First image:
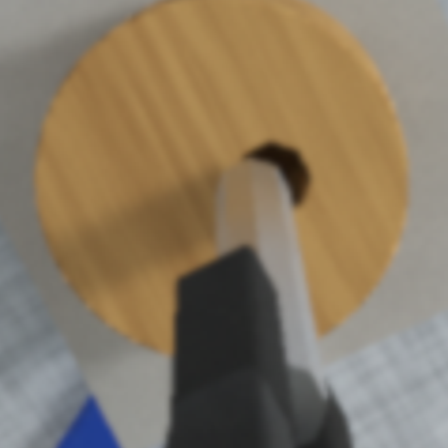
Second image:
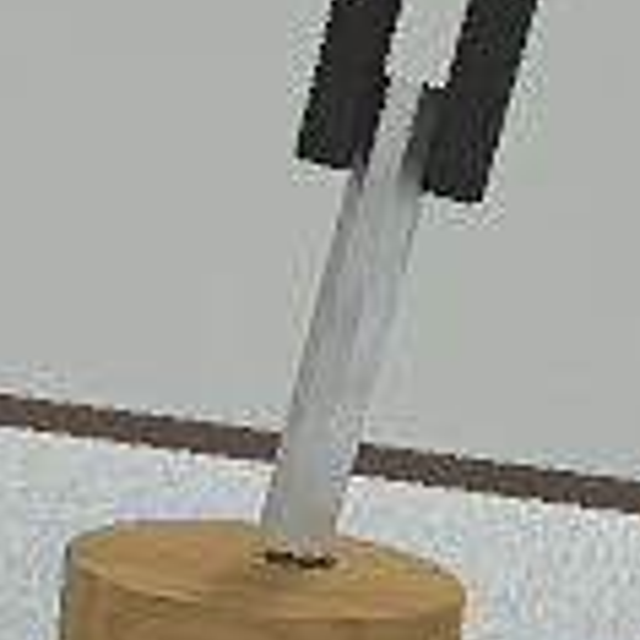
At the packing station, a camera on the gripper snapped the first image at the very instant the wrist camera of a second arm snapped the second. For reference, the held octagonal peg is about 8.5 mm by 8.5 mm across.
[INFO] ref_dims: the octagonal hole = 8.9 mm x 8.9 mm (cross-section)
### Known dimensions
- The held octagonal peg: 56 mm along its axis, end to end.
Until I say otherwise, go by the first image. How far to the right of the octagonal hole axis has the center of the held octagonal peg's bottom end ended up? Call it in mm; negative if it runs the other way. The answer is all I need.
-3

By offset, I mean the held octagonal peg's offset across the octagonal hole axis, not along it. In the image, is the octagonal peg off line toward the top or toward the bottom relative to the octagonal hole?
Toward the bottom

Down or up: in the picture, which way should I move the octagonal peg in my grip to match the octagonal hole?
up

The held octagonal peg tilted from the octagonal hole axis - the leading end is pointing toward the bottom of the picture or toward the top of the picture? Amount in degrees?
up, 6.8 degrees
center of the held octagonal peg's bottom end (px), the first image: (251, 192)
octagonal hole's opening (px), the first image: (272, 179)
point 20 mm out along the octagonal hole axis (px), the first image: (267, 217)
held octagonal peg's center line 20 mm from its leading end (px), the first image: (258, 252)
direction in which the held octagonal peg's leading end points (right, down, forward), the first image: [-0.05, -0.27, 0.96]
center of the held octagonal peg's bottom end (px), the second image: (292, 544)
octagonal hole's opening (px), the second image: (297, 557)
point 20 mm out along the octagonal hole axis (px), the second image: (315, 394)
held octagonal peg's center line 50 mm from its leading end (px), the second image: (402, 128)
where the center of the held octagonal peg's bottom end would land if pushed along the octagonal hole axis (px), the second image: (290, 562)
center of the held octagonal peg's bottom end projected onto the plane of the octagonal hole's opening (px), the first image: (252, 188)
